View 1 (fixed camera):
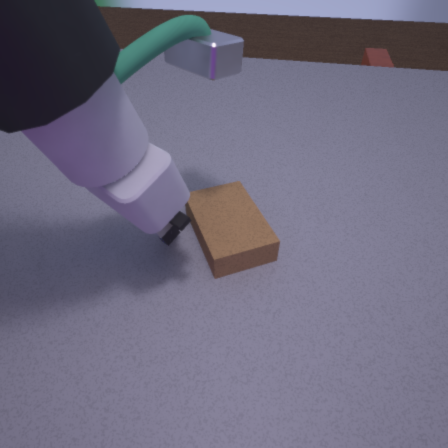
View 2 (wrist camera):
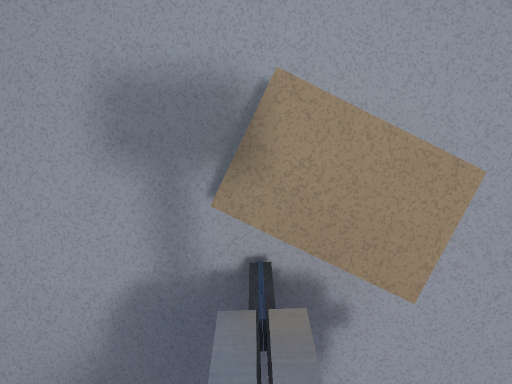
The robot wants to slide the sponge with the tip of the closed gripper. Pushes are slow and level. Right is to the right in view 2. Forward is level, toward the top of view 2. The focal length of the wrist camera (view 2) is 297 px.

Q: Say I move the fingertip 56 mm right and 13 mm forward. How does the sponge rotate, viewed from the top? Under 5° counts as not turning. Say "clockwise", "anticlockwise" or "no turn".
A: anticlockwise
